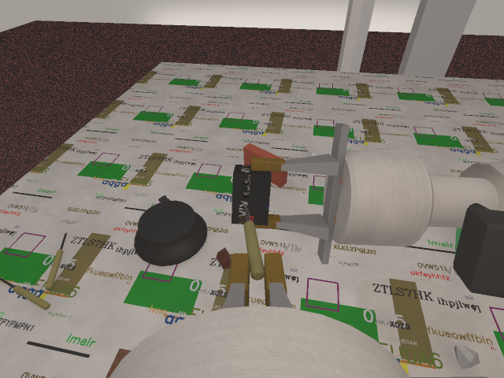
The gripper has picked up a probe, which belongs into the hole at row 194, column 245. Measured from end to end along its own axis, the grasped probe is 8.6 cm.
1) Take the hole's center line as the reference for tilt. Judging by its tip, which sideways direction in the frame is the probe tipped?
Left
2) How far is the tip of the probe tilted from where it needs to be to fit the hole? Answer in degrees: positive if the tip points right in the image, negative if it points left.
-5°
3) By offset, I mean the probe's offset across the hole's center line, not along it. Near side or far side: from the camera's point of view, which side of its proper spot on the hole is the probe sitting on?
Far side
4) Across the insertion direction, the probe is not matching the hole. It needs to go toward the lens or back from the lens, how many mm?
Toward the lens, 4.5 mm.
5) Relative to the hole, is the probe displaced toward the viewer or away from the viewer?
Away from the viewer
